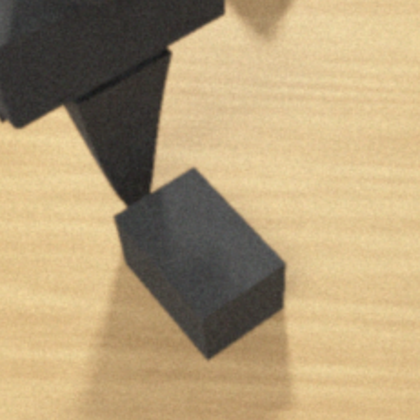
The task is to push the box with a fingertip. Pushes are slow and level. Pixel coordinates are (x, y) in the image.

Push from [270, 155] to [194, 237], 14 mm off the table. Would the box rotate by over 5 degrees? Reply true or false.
true
